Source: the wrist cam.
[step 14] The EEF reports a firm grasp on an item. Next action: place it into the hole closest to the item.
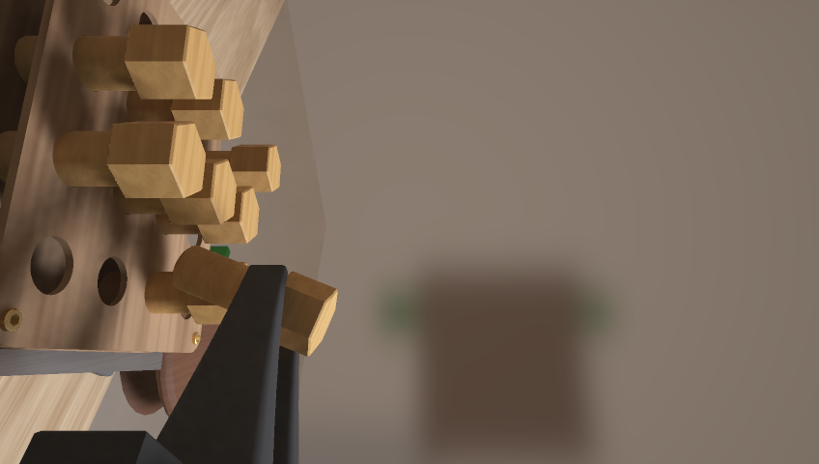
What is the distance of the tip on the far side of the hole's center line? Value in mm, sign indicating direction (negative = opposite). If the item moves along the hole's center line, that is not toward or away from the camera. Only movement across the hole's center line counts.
5.3

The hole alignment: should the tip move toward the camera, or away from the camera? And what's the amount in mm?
5.3 mm toward

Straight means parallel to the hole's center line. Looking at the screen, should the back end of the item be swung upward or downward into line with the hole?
upward

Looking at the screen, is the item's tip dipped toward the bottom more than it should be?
No

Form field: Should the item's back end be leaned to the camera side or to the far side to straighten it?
The back end should be leaned 4° to the far side.

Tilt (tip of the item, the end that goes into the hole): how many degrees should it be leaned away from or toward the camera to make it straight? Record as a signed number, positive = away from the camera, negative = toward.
-4°
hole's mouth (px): (113, 281)
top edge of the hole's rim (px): (114, 256)
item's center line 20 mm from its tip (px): (246, 291)
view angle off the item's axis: 63°
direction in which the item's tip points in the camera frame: [-0.93, -0.36, 0.09]
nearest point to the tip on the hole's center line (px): (176, 281)
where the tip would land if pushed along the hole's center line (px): (124, 266)
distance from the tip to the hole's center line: 6.8 mm
